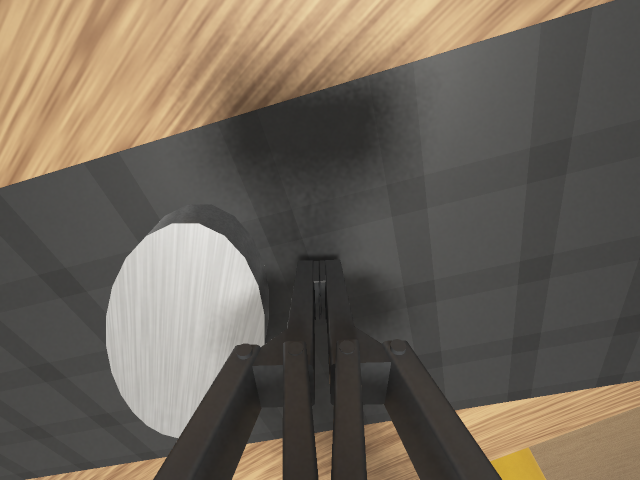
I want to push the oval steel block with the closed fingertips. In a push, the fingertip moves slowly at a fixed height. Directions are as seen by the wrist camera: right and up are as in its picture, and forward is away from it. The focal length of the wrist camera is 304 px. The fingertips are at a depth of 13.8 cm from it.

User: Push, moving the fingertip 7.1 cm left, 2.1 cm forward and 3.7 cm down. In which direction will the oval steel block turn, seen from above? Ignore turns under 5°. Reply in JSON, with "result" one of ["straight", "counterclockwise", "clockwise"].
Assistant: {"result": "counterclockwise"}

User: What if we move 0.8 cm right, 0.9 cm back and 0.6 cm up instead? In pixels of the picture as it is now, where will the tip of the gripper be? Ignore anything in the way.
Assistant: (337, 267)
